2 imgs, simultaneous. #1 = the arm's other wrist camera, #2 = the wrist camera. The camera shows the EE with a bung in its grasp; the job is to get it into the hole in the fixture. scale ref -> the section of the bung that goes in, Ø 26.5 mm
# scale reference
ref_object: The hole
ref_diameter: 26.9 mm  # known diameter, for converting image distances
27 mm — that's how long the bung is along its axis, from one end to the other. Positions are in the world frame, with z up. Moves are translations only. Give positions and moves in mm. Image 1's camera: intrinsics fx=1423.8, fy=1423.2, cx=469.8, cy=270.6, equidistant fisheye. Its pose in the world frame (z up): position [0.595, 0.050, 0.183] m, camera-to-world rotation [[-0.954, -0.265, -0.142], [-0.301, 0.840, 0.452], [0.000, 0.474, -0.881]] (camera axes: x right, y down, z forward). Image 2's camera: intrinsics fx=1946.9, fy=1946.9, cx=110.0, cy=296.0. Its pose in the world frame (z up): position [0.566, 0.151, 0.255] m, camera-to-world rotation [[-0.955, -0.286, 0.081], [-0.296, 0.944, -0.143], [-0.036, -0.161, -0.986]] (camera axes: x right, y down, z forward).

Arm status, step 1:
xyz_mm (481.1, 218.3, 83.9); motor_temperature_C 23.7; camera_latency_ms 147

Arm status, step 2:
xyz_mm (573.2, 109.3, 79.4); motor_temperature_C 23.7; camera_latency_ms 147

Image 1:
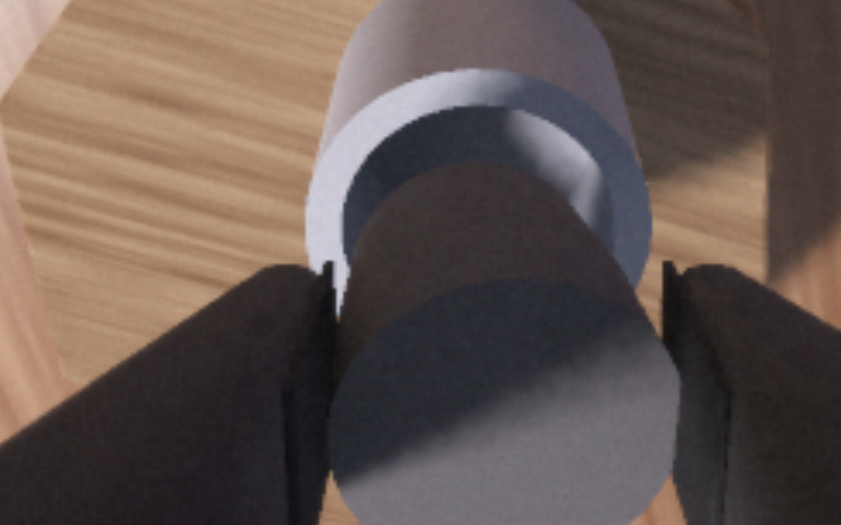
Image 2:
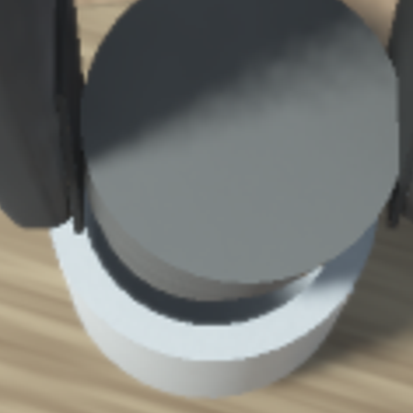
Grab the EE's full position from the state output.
(573.2, 109.3, 79.4)
